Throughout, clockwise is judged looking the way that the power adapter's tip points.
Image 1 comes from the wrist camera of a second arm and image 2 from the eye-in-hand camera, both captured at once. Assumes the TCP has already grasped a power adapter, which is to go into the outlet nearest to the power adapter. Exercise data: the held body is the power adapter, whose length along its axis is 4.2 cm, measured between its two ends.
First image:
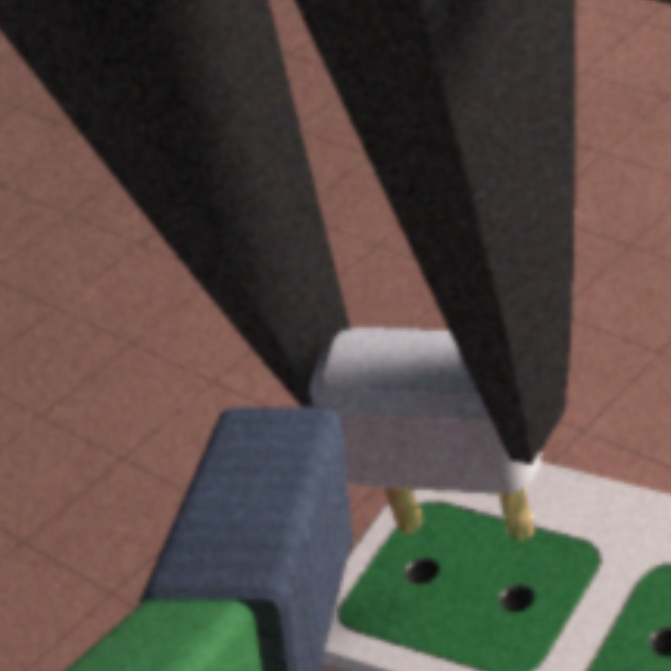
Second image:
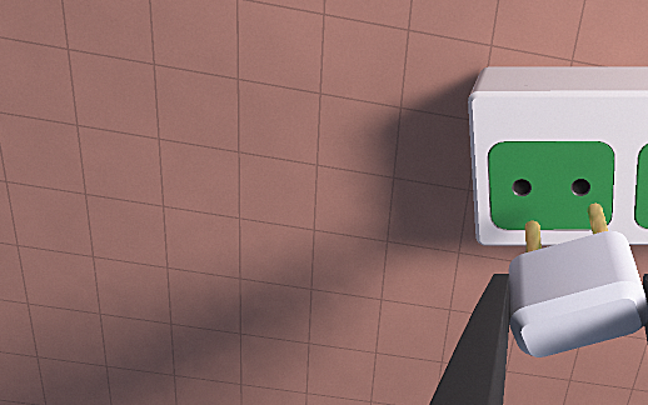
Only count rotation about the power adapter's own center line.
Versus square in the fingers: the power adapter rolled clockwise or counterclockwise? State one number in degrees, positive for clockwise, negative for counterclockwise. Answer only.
-16
